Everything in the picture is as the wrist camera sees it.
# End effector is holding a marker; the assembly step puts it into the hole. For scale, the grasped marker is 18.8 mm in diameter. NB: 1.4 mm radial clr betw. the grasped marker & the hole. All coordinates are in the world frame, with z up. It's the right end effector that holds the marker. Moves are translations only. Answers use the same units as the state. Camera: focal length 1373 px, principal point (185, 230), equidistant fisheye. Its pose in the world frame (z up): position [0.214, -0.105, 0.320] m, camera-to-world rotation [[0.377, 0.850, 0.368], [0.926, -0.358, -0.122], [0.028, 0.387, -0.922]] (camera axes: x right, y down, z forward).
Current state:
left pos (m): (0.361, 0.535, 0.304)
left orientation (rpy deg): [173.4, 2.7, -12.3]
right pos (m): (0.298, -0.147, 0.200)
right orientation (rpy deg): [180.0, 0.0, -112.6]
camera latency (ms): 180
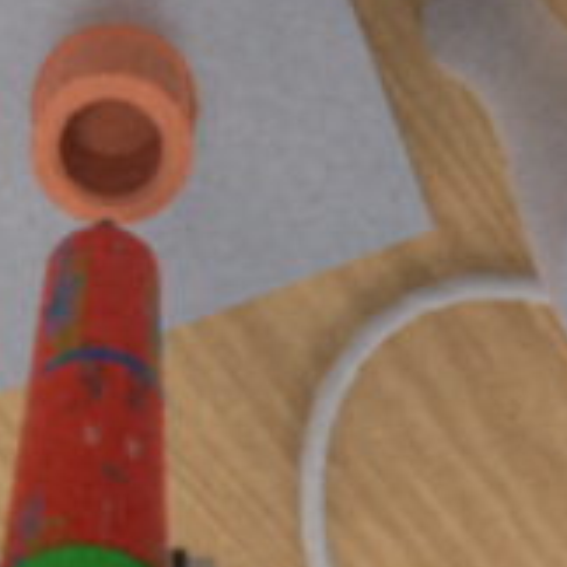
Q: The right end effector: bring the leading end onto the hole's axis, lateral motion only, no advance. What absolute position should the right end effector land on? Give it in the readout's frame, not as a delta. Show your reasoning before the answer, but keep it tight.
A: Now at (0.298, -0.147, 0.200)
Move by (0.001, 0.000, 0.000)
x: 0.298 + 0.001 = 0.299
y: -0.147 + 0.000 = -0.147
z: 0.200 + 0.000 = 0.200
Answer: (0.299, -0.147, 0.200)
